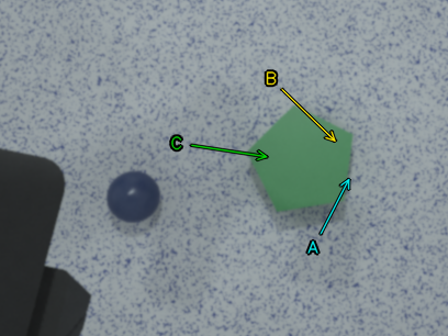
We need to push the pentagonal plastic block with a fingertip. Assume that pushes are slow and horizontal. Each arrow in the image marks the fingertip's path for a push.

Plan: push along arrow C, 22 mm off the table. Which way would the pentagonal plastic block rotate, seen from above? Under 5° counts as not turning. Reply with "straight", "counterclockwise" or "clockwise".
straight
